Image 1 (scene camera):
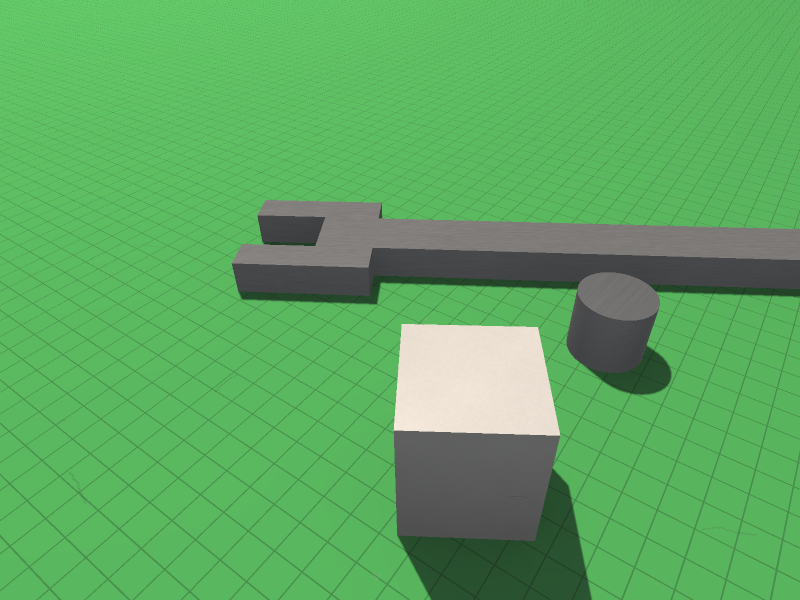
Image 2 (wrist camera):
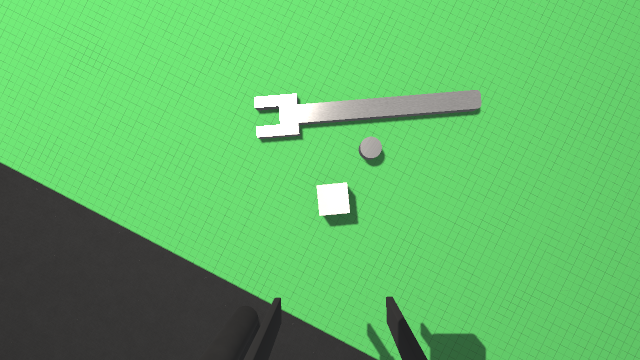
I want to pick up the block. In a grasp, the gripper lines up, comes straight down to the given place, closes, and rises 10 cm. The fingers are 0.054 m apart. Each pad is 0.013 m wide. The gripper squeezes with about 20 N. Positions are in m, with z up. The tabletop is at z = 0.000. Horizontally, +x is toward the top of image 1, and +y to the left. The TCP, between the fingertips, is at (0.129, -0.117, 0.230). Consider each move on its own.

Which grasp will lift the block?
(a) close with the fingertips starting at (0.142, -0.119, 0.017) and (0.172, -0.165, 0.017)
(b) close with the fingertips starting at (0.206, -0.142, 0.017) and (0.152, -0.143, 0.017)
(b)

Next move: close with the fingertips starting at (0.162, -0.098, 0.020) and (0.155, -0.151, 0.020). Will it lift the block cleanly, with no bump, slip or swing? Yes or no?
Yes

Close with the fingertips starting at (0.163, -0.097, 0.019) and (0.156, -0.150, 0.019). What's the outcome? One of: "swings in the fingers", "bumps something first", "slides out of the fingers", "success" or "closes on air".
success

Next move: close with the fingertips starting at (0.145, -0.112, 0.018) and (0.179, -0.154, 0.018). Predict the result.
It slips out as the fingers close.

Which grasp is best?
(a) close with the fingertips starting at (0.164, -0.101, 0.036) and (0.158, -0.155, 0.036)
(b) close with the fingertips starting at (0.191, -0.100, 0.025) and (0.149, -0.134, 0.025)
(a)

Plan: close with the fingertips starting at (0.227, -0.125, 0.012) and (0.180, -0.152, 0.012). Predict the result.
It slips out as the fingers close.

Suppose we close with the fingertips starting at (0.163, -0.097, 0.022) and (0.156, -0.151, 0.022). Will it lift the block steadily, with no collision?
Yes.

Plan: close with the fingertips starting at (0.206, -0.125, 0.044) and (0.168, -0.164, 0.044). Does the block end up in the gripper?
No.

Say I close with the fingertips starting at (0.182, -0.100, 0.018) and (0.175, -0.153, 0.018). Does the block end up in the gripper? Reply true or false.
true

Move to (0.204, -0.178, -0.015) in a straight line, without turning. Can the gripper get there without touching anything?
No
